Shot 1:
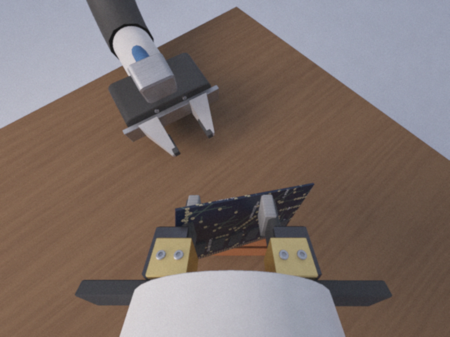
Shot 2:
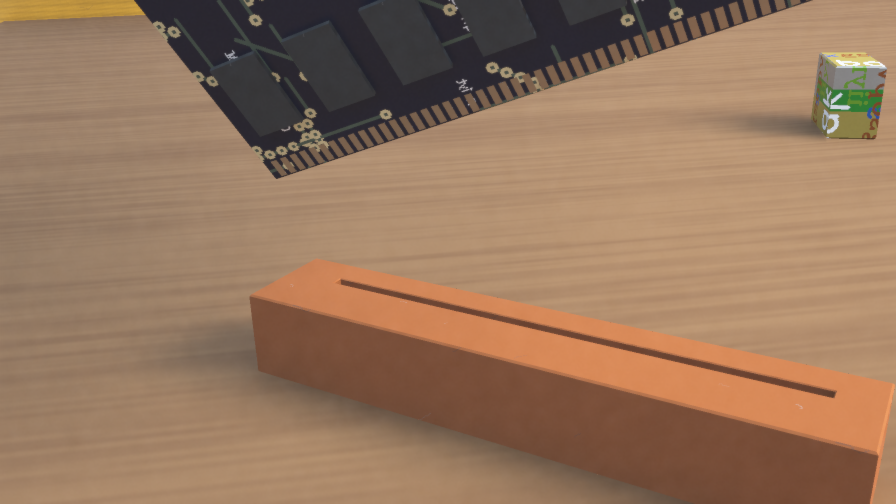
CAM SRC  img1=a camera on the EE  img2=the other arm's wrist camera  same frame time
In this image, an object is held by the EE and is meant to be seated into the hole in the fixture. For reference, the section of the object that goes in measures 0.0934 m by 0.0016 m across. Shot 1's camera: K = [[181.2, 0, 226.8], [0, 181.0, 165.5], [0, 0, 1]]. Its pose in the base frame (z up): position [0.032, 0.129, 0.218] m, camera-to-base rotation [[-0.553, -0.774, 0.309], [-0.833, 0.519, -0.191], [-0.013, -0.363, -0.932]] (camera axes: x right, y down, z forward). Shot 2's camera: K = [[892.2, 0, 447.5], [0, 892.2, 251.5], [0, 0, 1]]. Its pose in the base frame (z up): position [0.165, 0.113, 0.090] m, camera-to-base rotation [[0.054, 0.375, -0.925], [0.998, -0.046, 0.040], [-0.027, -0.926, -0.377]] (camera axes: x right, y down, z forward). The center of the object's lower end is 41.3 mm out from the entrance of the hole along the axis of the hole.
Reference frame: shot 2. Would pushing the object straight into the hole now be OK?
Not yet. Tilt the object's tail end 23° right and 23° away from the camera, pivoting on its leading end. Twist it 19° clockwise, as seen from its tail end. Move the object 6.2 mm right and 0.8 mm toward the camera. Then guide it straight in.

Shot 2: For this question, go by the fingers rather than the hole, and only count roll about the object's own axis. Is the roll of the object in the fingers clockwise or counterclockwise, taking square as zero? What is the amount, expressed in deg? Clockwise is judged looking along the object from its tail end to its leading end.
Counterclockwise, 22°

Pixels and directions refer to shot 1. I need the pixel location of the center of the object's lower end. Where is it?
(234, 247)

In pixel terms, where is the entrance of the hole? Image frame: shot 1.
(227, 247)

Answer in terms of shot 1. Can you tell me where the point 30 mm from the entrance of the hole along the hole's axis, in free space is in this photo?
(227, 249)

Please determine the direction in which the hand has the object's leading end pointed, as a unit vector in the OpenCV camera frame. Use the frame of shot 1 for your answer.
[-0.18, 0.77, 0.61]

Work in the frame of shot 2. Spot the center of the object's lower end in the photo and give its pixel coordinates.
(515, 97)

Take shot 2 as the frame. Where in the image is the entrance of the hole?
(550, 329)

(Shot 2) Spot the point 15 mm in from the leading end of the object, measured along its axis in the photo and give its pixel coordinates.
(476, 21)

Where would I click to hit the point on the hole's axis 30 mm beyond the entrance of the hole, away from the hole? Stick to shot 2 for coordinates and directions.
(553, 166)

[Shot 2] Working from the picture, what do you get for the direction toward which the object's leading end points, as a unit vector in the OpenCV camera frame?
[0.44, 0.65, 0.62]

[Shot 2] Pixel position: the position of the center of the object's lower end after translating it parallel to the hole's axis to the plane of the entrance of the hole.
(515, 326)

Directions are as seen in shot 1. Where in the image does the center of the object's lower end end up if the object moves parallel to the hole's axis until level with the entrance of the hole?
(233, 245)

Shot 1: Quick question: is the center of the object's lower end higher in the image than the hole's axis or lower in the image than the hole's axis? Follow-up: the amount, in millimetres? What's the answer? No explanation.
Higher, 1.9 mm

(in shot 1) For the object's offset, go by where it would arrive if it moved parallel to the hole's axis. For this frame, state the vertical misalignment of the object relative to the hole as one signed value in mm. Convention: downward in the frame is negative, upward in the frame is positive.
+1.9 mm

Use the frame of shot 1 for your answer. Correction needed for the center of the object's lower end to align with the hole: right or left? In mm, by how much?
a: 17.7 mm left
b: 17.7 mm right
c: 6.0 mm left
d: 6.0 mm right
c

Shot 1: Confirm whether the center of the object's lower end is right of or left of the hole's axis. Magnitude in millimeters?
Right, 6.0 mm
